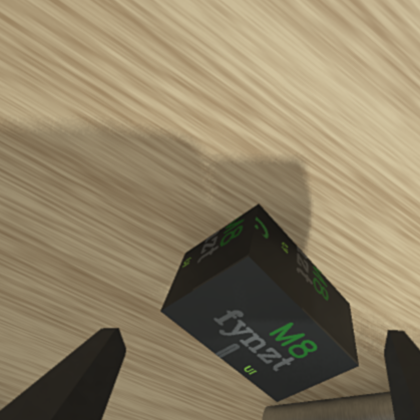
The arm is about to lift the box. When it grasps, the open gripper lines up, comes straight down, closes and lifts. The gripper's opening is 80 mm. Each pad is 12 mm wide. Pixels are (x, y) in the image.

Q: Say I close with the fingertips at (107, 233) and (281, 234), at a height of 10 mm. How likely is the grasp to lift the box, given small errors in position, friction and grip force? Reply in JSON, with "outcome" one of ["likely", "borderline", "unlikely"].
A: {"outcome": "unlikely"}
